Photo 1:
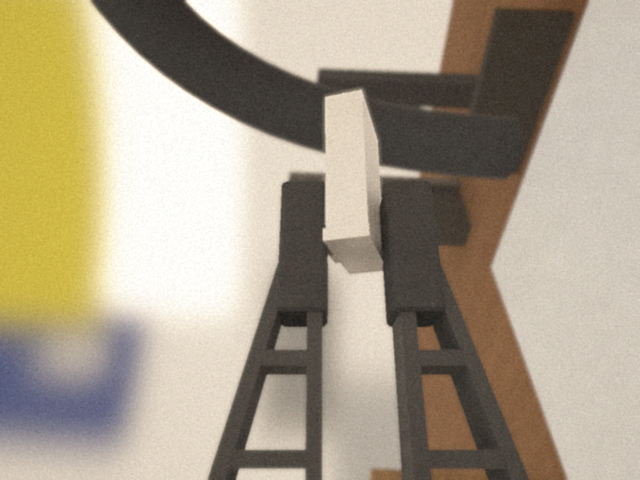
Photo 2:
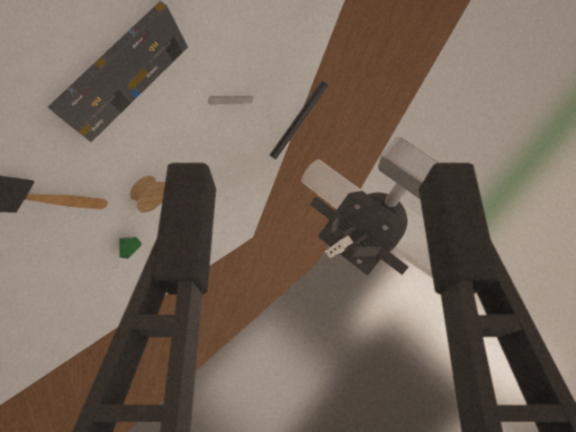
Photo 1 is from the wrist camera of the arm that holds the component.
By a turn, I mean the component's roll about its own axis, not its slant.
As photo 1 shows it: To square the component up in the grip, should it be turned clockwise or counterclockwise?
Clockwise

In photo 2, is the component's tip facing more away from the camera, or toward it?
Toward

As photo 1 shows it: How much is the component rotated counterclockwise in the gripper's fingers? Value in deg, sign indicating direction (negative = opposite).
17

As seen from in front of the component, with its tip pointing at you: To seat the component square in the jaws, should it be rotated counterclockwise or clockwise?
Counterclockwise

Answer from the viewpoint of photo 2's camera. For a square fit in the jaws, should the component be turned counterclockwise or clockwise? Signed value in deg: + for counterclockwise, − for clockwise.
17
